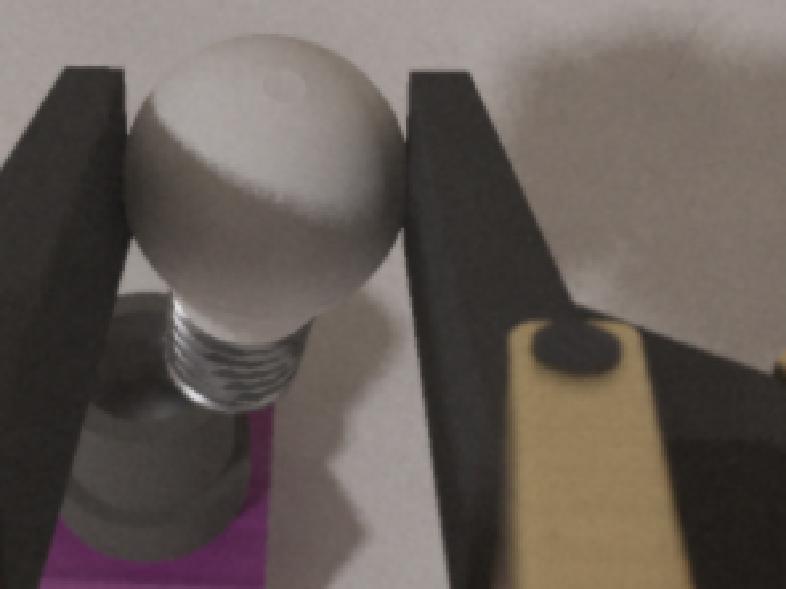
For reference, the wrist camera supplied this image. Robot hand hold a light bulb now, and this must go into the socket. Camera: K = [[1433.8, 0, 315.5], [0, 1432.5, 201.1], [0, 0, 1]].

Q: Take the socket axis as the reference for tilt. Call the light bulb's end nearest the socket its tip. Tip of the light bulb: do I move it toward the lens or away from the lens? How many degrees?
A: Toward the lens, 4°
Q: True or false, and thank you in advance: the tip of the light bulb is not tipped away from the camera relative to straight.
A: False
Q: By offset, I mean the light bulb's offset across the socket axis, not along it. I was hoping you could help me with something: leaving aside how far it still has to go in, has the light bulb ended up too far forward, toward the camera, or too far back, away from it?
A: forward
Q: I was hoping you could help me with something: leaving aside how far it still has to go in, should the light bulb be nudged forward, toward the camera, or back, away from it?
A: back
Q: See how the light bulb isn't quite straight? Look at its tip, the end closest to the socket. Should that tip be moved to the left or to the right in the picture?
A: Right
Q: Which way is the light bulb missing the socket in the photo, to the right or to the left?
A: It's missing it to the right.
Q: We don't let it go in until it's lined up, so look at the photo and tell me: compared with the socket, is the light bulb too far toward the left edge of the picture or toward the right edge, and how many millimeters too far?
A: Toward the right edge, 9 mm
